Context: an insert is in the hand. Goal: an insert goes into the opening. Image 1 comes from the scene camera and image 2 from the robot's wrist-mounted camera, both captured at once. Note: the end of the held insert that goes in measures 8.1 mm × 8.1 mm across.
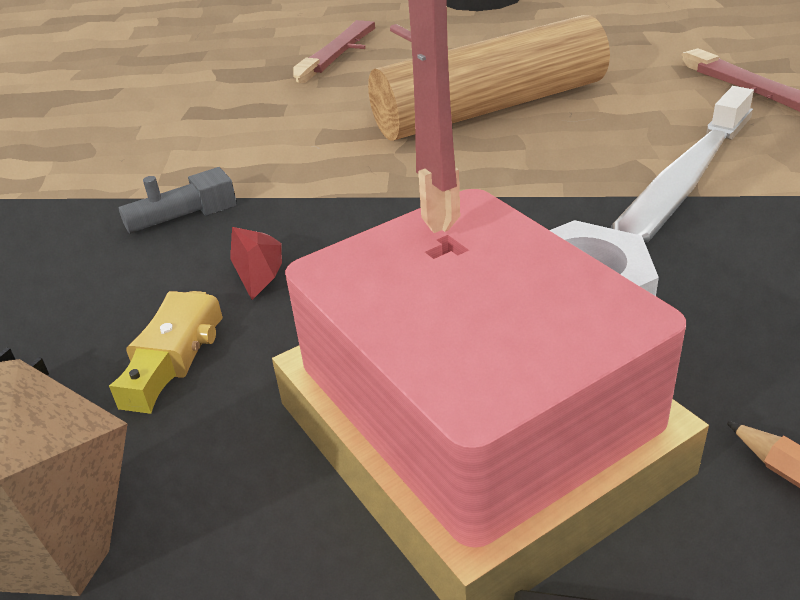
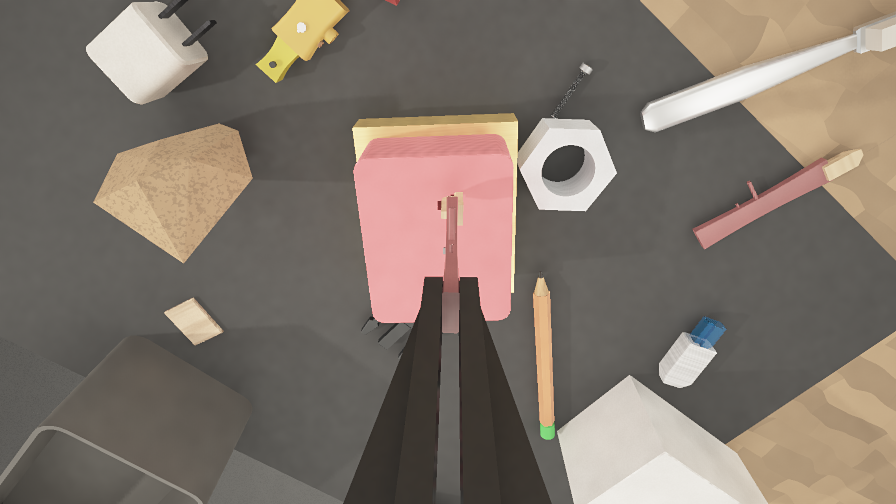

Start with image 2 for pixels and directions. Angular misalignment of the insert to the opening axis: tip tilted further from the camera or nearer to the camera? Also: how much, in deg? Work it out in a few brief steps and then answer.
Tip at (452, 197)
50 mm back along its center line: (451, 256)
If it were straight, that would be at (451, 256)
The difference has a component of 0.0 px nearer to the camera
At about 2.86 px/mm, that's 0.0 / 2.86 = 0.0 mm
Its tail end leans asin(0.0 / 50) = 0° that way
Final answer: 0°

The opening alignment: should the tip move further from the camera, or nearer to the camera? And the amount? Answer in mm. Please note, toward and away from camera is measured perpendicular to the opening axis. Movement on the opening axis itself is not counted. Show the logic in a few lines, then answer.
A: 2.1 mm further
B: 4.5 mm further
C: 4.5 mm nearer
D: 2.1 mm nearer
Image 2: tip at (452, 197), opening at (448, 205)
Image 1: tip at (438, 229), opening at (443, 248)
Let g be the gap along the axis, d the offset away from image 2's camera, and s the offset to the right in image 2
s ≈ 1.5 mm
In image 2 it looks -3.1 mm out along the axis: 0.38 g + 0.93 d - 0.01 s = -3.1
In image 1 it looks 5.0 mm out along the axis: 0.83 g - 0.48 d + 0.29 s = 5.0
Solving: g = 2.9 mm, d = -4.5 mm
Final answer: B
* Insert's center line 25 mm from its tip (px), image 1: (434, 141)
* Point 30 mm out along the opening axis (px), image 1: (438, 142)
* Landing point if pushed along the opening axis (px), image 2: (452, 194)
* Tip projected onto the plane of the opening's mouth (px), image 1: (439, 239)
